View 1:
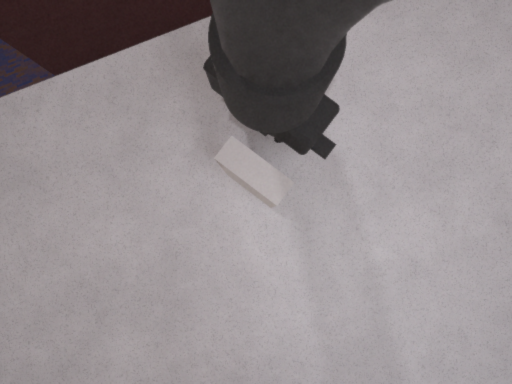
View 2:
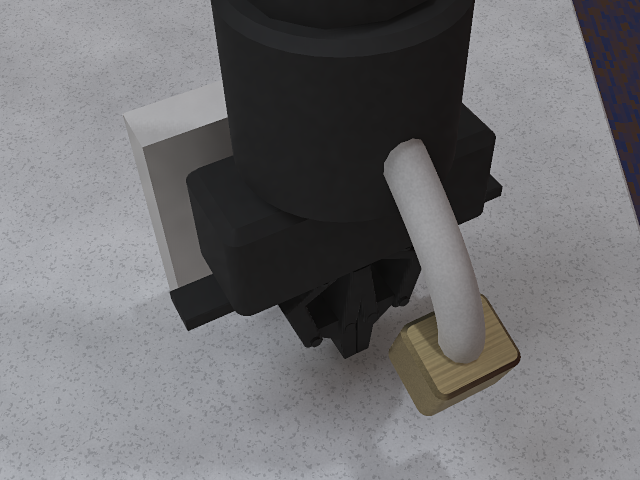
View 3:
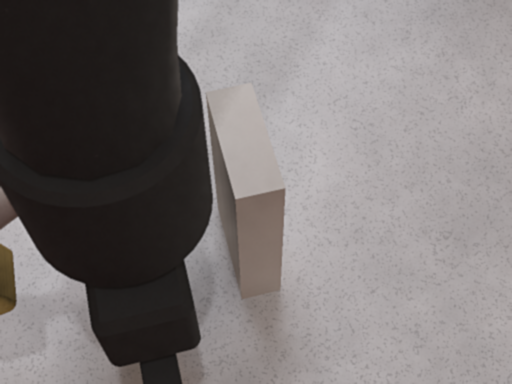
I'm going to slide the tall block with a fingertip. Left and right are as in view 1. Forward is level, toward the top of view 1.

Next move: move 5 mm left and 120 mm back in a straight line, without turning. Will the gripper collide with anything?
Yes.
